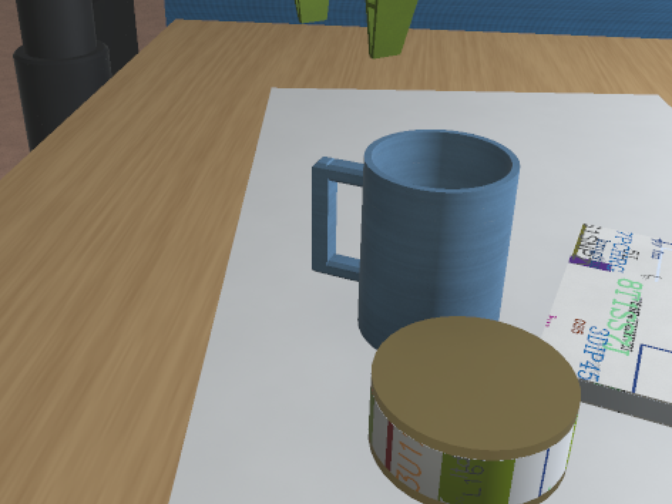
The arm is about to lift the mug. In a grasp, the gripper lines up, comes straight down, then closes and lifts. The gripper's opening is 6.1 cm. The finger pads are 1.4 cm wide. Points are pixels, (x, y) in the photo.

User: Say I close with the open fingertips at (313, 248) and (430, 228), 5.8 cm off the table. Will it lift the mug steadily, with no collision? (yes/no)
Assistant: yes
